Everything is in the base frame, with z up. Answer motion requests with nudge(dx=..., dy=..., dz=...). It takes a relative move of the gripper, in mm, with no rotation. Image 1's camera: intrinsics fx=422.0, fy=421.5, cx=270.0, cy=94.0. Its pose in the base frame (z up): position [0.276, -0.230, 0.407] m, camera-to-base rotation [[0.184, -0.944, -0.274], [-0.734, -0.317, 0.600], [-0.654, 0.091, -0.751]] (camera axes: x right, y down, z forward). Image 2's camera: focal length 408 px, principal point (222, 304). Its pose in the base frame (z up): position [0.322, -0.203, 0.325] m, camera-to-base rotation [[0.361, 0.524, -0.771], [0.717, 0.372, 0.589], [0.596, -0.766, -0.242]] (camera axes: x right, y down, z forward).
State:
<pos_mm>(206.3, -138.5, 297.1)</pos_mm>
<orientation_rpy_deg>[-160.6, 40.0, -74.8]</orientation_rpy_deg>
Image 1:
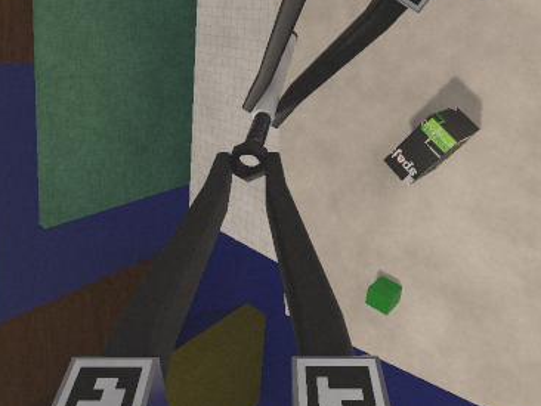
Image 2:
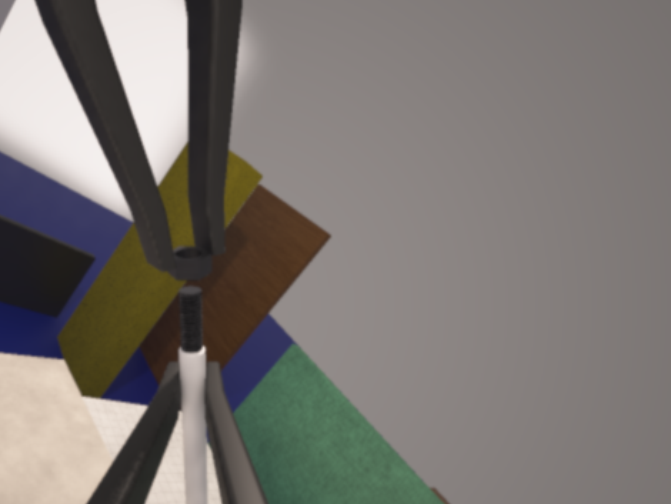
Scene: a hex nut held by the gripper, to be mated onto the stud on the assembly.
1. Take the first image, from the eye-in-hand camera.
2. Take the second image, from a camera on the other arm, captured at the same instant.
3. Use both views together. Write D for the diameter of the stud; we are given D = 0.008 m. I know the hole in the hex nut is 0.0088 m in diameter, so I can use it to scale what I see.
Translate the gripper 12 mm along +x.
nudge(dx=12.0, dy=0.0, dz=0.0)
